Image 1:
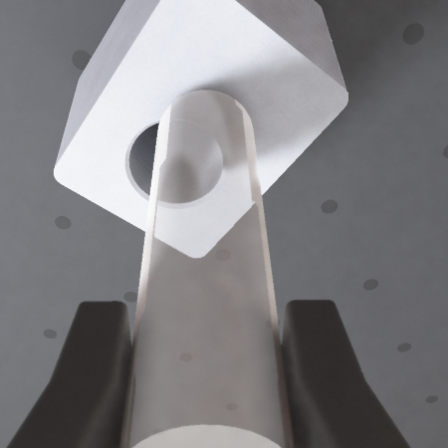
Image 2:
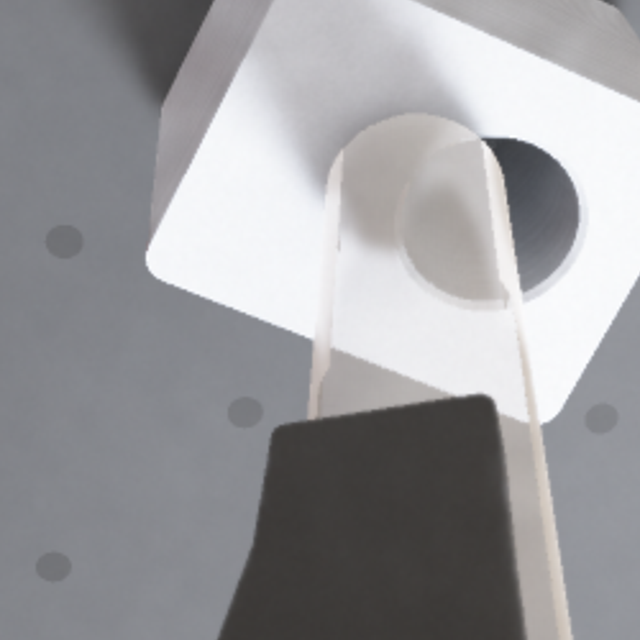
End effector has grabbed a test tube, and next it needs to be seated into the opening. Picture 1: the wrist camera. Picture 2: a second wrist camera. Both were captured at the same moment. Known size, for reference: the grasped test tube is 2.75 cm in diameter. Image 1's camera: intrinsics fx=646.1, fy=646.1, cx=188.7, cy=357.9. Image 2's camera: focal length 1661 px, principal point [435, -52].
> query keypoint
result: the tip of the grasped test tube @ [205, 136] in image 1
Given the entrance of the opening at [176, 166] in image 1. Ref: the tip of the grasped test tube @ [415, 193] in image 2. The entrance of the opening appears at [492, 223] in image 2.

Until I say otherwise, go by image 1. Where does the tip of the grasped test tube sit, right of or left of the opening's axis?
right
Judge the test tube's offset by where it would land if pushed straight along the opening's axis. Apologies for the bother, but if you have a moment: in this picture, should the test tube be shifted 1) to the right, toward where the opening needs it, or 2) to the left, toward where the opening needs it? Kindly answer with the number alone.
2
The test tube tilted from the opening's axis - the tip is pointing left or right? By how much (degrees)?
0 degrees
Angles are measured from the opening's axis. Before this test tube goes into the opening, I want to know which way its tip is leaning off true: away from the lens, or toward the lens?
Away from the lens
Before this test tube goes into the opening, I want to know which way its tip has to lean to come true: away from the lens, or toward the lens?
Toward the lens
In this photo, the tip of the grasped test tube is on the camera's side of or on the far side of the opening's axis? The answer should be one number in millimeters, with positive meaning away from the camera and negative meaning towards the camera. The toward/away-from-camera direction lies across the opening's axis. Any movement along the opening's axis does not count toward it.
-11.4
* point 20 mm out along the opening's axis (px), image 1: [173, 205]
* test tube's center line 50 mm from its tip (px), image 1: [205, 232]
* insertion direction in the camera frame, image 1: [0.02, -0.75, 0.66]
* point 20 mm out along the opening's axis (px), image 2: [512, 285]
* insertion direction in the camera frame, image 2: [-0.12, -0.29, 0.95]
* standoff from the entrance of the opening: 2.4 mm
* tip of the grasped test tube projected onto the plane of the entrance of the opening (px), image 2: [413, 186]
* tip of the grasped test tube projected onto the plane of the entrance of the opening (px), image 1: [205, 132]
